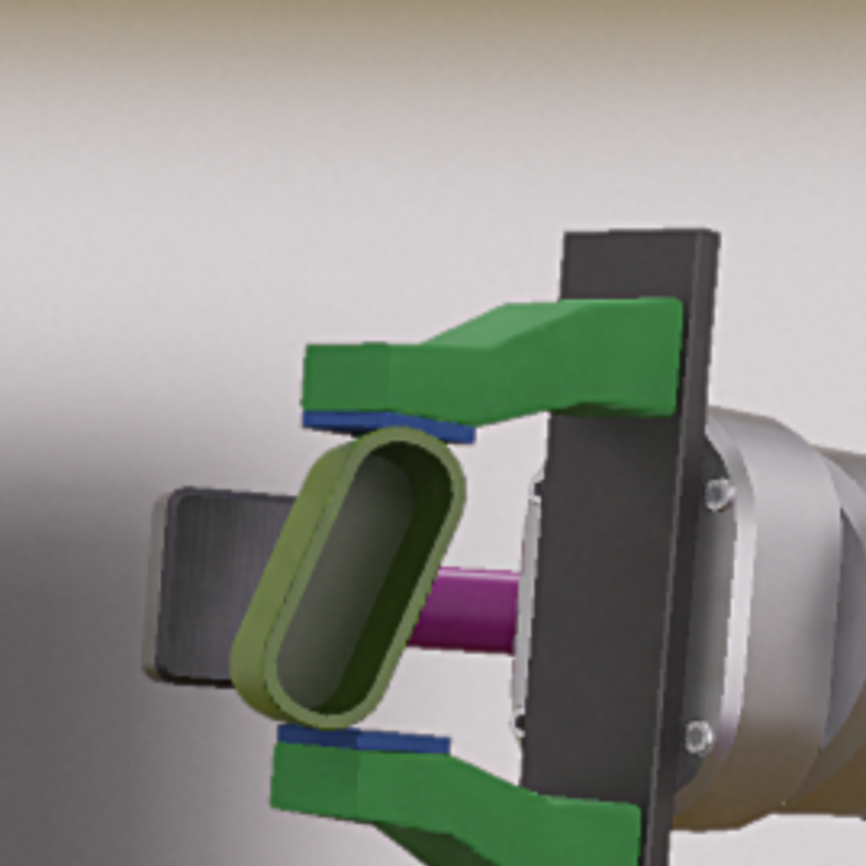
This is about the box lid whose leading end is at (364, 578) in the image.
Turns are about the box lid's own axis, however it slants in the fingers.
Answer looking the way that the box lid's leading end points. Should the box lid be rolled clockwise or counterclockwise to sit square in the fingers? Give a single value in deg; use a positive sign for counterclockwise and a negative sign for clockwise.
-19
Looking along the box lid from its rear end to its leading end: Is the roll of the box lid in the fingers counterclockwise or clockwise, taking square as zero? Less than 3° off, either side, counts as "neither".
counterclockwise
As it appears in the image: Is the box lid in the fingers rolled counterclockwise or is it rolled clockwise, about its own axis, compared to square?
clockwise
